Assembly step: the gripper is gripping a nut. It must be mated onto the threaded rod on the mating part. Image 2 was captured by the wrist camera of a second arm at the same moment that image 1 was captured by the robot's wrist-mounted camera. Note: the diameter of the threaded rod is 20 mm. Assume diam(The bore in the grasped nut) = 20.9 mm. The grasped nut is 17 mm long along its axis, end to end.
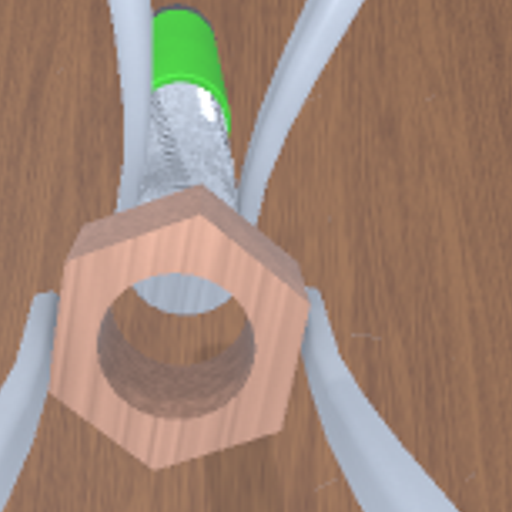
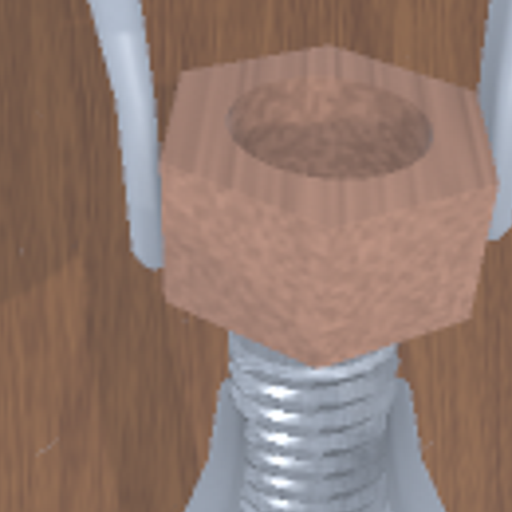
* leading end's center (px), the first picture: [180, 301]
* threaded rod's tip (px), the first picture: [186, 263]
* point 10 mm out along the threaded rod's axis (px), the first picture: [188, 295]
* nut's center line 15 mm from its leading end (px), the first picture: [176, 342]
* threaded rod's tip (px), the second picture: [313, 324]
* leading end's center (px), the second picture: [318, 260]
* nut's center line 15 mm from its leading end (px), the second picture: [328, 141]
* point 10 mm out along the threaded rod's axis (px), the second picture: [313, 244]
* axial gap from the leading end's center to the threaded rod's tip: 6.4 mm
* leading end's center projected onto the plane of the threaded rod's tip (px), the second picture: [318, 310]
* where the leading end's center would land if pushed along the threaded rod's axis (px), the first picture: [179, 280]
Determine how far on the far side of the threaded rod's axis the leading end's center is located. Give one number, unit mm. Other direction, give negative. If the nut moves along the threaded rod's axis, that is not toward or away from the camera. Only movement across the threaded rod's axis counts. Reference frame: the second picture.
3.2
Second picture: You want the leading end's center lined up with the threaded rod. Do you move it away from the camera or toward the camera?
toward
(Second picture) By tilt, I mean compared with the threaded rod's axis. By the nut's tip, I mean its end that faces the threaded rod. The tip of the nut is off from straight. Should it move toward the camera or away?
toward
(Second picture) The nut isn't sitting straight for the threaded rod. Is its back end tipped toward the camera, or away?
Toward
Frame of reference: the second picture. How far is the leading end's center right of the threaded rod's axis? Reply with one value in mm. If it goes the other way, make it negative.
0.5
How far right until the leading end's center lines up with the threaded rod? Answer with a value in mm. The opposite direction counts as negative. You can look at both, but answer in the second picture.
-0.5
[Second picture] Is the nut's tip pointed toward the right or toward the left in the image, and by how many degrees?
Toward the left, 4.1°
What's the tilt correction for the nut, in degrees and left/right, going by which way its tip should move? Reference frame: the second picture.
4.1° right
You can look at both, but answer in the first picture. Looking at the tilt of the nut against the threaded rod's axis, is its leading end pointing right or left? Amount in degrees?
right, 2.3°
